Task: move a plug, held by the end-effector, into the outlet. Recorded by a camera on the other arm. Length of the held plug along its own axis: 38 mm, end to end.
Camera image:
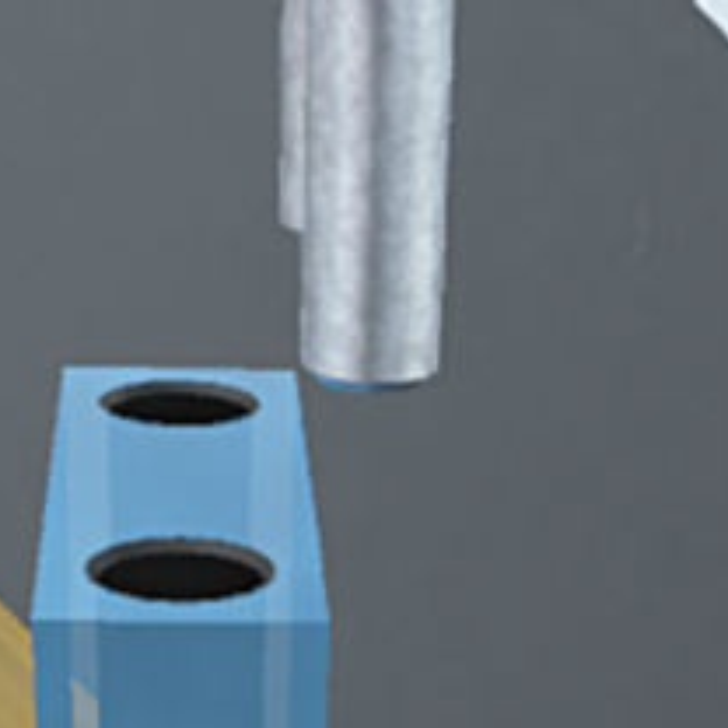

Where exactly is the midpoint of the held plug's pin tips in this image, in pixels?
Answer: (352, 300)

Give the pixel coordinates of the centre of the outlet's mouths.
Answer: (180, 478)

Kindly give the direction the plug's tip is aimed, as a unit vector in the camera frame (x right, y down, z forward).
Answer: [-0.05, 0.88, 0.47]

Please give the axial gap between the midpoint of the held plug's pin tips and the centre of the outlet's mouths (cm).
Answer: 0.74 cm

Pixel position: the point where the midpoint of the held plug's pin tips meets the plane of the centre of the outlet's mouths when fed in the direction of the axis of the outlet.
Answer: (346, 501)

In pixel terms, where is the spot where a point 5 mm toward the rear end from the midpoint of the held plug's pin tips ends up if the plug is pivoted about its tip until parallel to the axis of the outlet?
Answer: (355, 154)

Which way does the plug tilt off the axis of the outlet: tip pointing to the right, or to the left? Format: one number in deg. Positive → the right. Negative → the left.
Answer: 0

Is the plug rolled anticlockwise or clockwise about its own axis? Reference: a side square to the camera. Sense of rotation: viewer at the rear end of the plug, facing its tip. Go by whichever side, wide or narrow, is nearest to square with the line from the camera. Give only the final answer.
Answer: Anticlockwise
